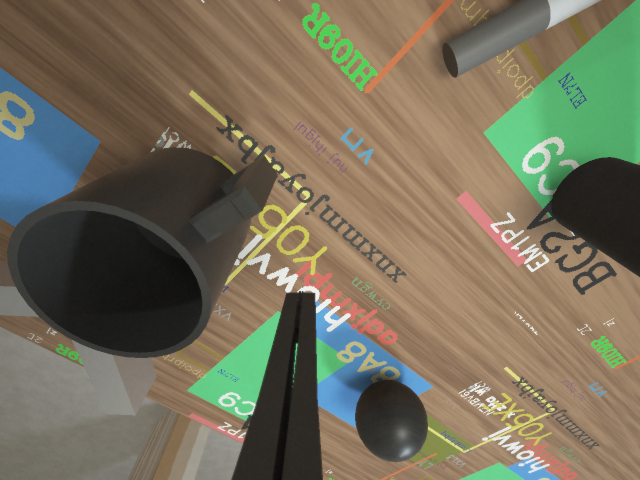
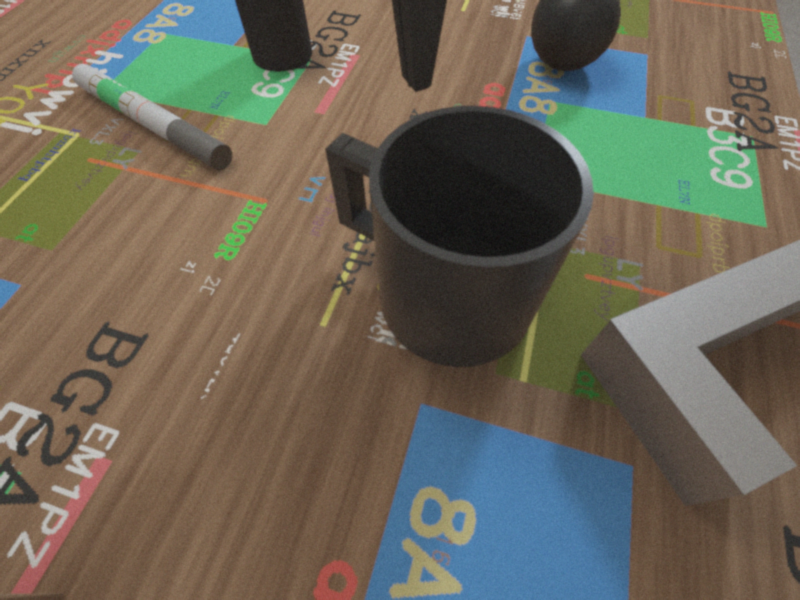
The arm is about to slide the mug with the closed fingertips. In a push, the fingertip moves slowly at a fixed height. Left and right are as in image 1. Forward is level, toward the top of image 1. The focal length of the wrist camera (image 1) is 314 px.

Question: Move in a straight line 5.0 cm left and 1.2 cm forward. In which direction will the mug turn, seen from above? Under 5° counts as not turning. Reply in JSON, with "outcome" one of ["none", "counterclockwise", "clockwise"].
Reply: {"outcome": "none"}

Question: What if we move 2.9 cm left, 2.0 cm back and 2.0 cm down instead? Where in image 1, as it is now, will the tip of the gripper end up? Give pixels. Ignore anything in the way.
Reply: [250, 303]

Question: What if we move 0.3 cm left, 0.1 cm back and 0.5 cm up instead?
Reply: [294, 307]

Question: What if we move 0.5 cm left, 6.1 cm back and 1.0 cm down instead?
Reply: [296, 369]

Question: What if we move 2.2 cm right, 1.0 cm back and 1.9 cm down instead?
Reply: [347, 289]
